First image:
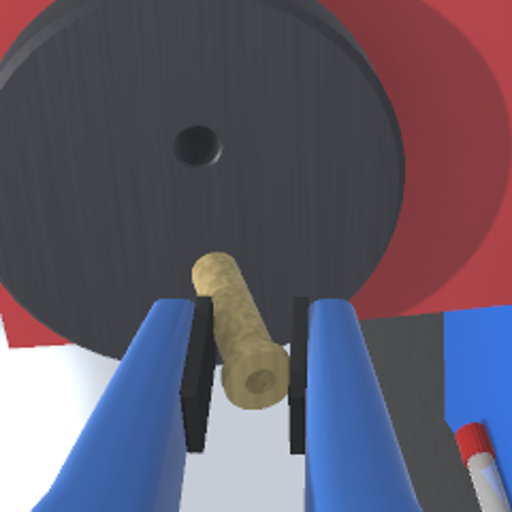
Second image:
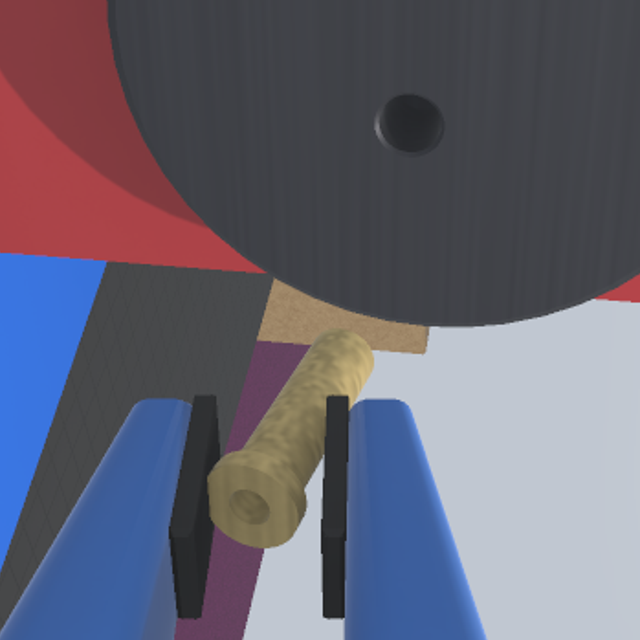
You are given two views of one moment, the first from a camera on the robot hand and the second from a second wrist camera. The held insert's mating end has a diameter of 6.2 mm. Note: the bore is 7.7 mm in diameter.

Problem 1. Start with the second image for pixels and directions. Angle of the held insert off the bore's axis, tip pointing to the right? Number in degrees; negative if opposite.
9
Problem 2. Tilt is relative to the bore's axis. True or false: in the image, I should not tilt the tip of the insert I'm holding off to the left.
False
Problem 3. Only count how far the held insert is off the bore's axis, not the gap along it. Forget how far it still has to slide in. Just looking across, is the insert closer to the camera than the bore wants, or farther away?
farther away
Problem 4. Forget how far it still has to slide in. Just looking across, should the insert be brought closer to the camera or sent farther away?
closer
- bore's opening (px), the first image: [197, 147]
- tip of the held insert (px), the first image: [214, 272]
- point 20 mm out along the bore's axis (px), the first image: [203, 204]
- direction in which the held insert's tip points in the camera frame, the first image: [-0.31, -0.49, 0.81]
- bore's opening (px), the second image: [409, 125]
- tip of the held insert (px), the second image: [343, 356]
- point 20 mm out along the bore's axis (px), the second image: [386, 199]
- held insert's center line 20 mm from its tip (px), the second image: [263, 485]
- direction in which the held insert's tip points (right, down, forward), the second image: [0.31, -0.49, 0.81]
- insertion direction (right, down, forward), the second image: [0.15, -0.51, 0.85]
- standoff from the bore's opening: 45.1 mm
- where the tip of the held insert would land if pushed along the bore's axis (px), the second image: [404, 155]
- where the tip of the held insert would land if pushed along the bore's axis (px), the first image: [200, 125]
